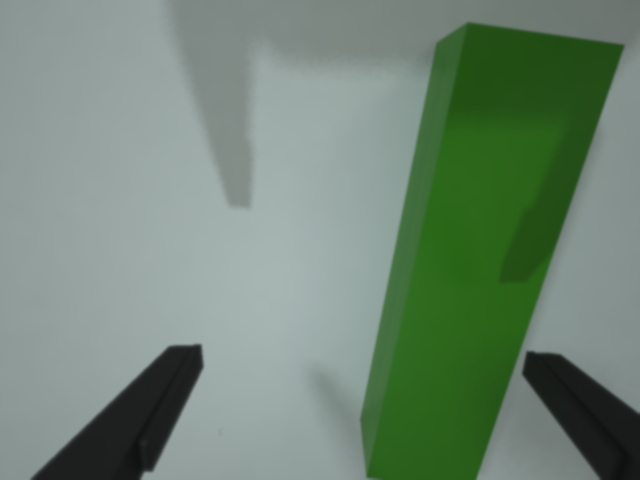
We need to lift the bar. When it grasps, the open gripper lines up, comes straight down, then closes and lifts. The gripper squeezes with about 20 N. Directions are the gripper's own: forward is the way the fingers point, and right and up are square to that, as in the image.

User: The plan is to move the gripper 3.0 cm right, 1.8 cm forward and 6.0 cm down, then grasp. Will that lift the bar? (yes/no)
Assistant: no
